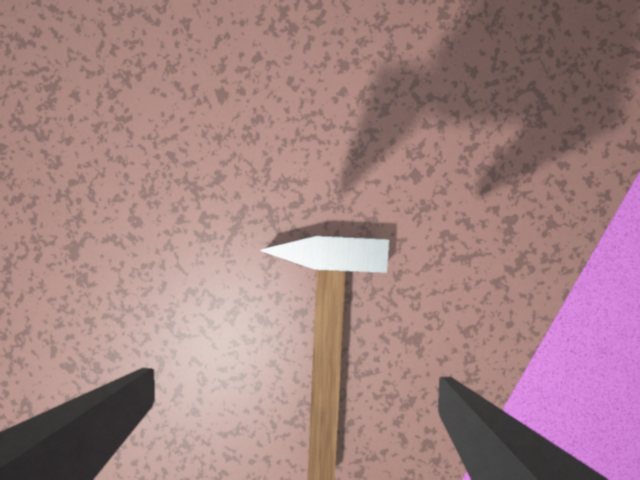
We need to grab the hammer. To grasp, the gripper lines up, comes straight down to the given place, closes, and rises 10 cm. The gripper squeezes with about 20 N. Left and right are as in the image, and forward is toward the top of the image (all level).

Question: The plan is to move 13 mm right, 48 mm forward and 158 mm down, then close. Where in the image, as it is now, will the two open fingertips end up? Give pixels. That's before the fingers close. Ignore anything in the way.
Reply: (271, 233) and (386, 235)

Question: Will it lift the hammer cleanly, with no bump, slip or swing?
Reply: No
